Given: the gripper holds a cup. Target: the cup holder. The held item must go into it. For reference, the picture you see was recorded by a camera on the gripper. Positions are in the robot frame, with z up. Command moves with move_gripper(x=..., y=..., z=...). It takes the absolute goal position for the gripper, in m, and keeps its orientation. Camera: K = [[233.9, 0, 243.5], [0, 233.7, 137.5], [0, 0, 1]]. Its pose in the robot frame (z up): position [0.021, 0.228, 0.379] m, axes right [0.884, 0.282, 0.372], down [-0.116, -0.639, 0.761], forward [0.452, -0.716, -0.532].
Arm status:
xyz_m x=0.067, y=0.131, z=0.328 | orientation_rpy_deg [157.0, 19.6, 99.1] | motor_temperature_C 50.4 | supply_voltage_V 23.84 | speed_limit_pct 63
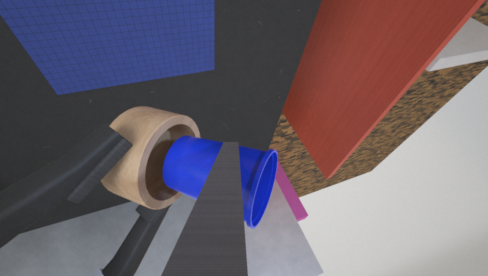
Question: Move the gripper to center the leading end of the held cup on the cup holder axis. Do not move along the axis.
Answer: move_gripper(x=0.063, y=0.135, z=0.330)
